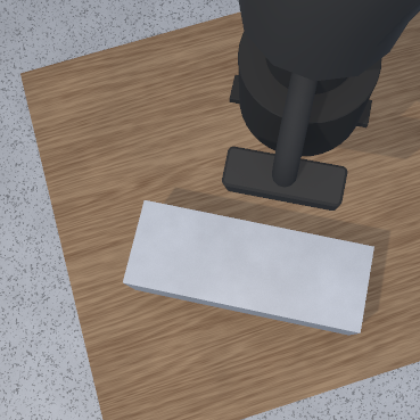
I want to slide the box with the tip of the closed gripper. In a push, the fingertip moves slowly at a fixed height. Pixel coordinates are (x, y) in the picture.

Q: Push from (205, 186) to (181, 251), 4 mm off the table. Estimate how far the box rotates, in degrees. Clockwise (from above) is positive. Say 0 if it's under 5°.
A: -17
